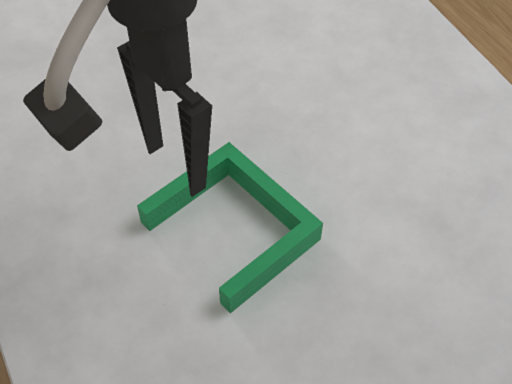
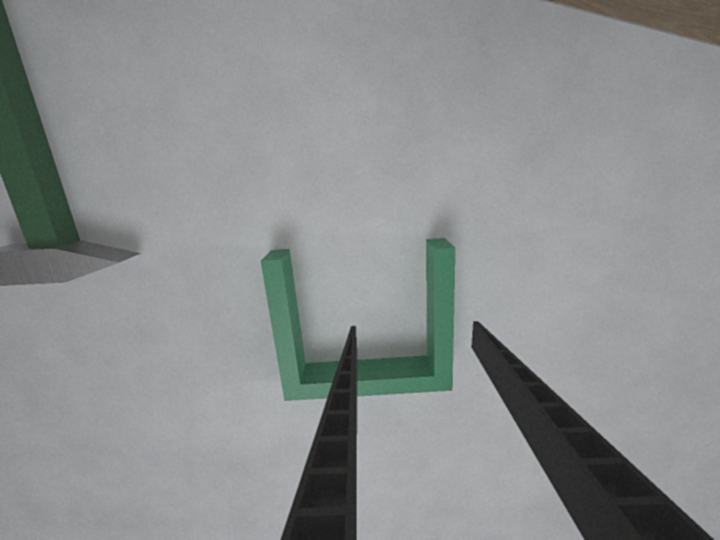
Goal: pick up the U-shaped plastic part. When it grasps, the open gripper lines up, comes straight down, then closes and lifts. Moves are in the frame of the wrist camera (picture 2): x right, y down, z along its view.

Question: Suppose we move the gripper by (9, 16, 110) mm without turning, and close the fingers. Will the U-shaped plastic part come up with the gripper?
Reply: No.
